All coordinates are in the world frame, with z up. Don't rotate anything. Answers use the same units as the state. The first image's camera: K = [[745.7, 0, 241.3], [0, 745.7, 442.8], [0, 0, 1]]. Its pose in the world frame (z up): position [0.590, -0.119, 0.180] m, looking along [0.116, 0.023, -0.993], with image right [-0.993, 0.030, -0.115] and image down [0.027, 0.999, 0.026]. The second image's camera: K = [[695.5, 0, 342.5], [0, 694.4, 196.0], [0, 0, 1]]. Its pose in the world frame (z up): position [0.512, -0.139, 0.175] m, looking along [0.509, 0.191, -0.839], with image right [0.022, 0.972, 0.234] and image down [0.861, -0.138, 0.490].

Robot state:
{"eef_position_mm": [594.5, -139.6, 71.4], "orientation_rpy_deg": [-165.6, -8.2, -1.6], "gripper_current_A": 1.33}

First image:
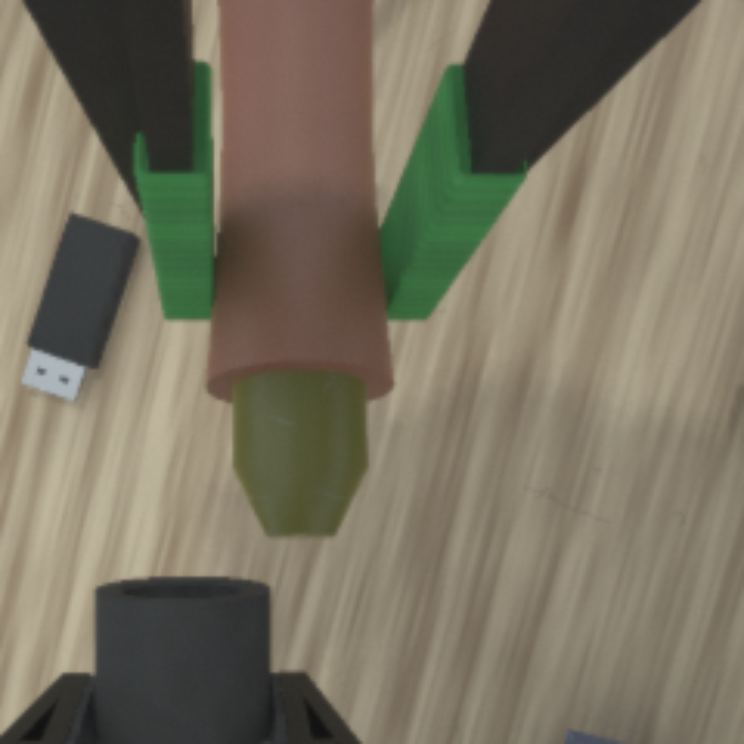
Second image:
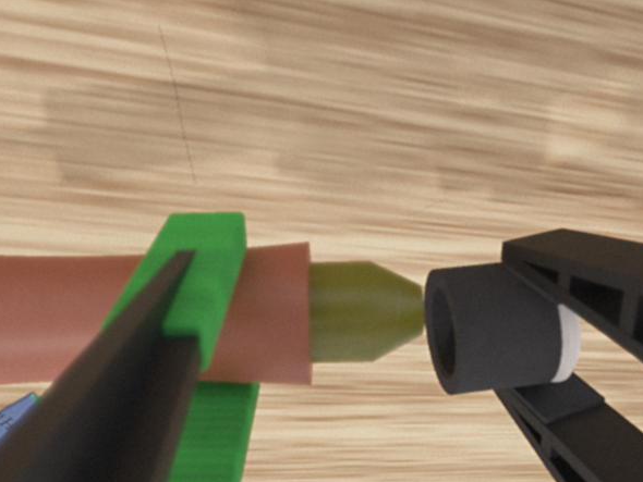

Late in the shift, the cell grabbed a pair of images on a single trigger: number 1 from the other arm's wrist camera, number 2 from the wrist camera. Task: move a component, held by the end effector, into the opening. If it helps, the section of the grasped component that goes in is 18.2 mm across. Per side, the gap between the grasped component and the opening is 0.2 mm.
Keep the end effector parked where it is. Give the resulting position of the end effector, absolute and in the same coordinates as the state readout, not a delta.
[594.5, -139.6, 71.4]
